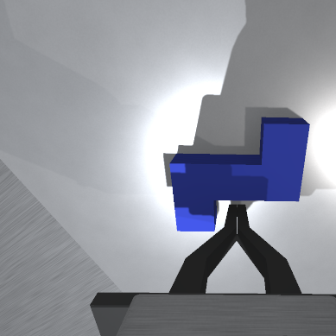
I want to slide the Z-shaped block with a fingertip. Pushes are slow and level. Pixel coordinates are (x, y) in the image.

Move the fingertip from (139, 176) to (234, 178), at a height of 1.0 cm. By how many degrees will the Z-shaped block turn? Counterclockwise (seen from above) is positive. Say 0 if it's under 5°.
0

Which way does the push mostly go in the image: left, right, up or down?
right
